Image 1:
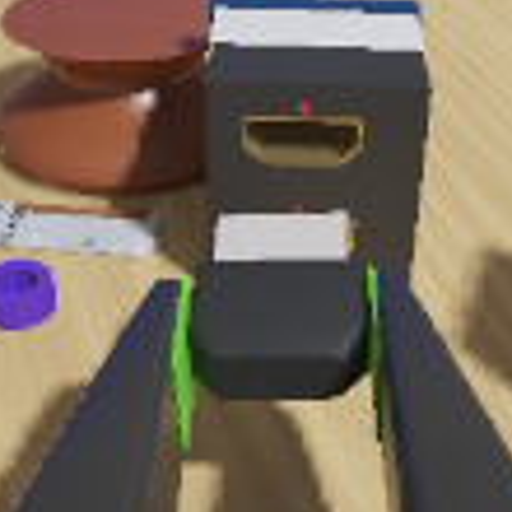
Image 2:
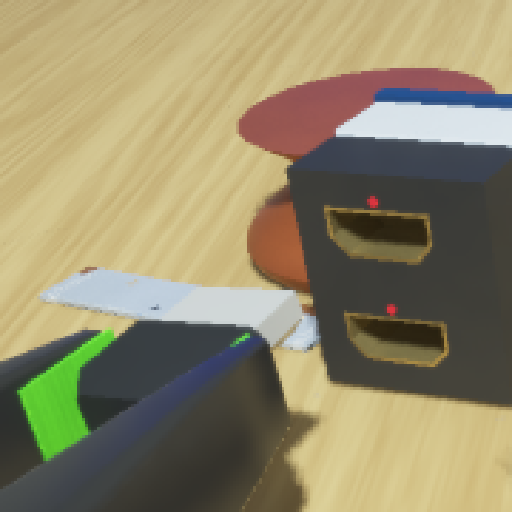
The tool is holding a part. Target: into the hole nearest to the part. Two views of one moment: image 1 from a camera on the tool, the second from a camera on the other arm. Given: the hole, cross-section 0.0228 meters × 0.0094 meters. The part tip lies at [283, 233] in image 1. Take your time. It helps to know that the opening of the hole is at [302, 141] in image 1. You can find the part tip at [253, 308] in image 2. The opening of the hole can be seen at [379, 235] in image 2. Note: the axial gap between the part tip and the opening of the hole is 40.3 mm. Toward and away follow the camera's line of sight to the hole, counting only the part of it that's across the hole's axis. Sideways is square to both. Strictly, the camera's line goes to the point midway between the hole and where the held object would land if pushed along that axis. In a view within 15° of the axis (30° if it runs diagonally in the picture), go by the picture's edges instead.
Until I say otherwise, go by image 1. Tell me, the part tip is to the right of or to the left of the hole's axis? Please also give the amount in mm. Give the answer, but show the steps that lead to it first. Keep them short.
Leading end at [283, 233], hole at [302, 141]
Gap along the axis ≈ 40.3 mm
Pushed straight in, it lands at [284, 130]
Its miss has a component of 18.0 px to the left
Scale that way ≈ 4.84 px/mm
Offset = 18.0 / 4.84 = 3.7 mm
Answer: 3.7 mm left

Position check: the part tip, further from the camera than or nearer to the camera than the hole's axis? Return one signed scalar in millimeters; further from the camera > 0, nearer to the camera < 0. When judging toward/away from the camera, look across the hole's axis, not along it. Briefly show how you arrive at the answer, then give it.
Image 1: leading end at [283, 233], hole at [302, 141]
Image 2: leading end at [253, 308], hole at [379, 235]
Let g be the gap along the axis, d the offset away from image 1's camera, and s the offset to the right in image 1
s ≈ -3.7 mm
In image 1 it looks 16.2 mm out along the axis: 0.46 g + 0.89 d + 0.01 s = 16.2
In image 2 it looks -4.3 mm across the axis (down is positive): 0.82 d + 0.57 s = -4.3
Solving: g = 40.5 mm, d = -2.7 mm
Answer: -2.7

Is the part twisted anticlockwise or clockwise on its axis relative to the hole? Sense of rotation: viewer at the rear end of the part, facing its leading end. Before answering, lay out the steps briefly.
Across its leading end, its midline runs from [220, 235] to [346, 232]
Matched to the hole, that would run from [220, 231] to [346, 236]
So it's rolled about 4° anticlockwise
Answer: anticlockwise

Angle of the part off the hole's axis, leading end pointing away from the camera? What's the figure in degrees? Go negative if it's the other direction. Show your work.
If it were straight, the part would be seen about 32° from end-on
It's seen about 36° from end-on
Its rear end leans 36 - 32 = 4° further from the camera, so its leading end points nearer to the camera
Answer: -4
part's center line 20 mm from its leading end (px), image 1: [280, 305]
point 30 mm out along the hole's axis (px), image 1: [303, 215]
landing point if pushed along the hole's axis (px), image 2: [361, 223]

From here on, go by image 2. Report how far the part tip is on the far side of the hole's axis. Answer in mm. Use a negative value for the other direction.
1.6

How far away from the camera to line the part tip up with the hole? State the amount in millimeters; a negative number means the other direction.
-1.6
